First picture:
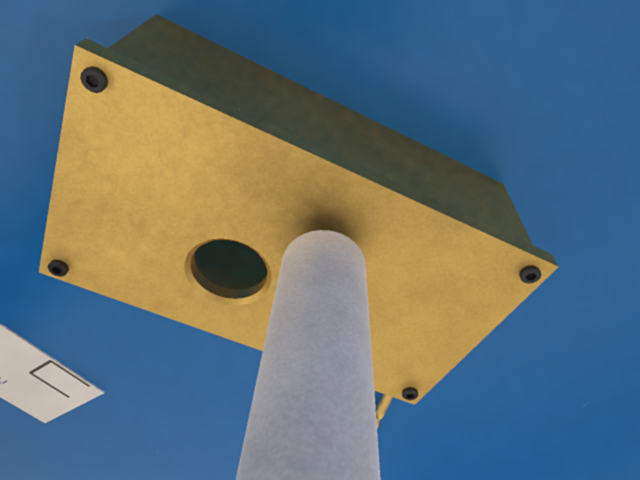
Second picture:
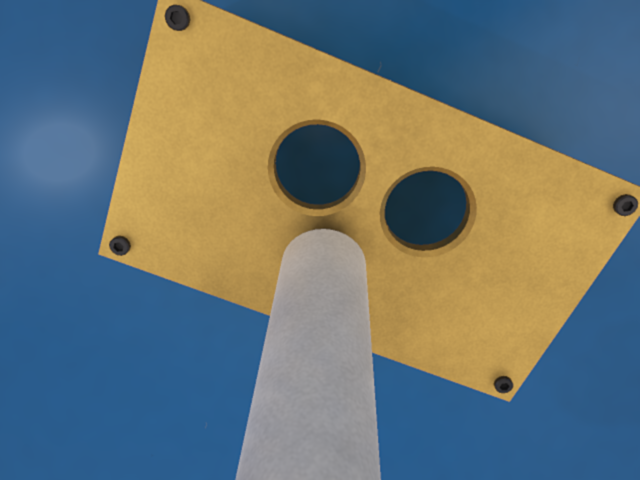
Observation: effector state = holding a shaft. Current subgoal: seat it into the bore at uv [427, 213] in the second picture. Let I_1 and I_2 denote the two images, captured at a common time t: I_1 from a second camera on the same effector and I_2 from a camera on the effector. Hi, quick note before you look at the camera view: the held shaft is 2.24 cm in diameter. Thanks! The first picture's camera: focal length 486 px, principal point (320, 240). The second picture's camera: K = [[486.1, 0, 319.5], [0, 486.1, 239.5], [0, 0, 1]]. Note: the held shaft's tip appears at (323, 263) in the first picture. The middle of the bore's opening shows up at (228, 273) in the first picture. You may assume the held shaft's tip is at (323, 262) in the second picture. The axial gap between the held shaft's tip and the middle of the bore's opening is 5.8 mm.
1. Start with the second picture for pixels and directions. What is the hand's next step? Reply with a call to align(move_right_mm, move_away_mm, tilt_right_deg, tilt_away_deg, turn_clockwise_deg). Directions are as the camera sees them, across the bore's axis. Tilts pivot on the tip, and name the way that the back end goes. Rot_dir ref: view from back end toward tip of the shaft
align(29.7, -6.4, 2, -7, 0)
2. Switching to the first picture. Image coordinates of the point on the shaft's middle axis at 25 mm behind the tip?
(319, 322)
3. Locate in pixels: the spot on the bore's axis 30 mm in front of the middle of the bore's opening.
(202, 353)
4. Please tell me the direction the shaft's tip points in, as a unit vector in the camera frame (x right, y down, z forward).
[0.04, -0.49, 0.87]
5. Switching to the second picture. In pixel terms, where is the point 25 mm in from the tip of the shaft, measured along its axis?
(319, 321)
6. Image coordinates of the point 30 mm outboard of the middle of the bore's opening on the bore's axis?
(450, 260)
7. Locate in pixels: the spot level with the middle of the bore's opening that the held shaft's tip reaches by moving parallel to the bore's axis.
(324, 253)
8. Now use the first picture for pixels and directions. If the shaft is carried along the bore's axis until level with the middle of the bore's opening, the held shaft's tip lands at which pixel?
(324, 249)
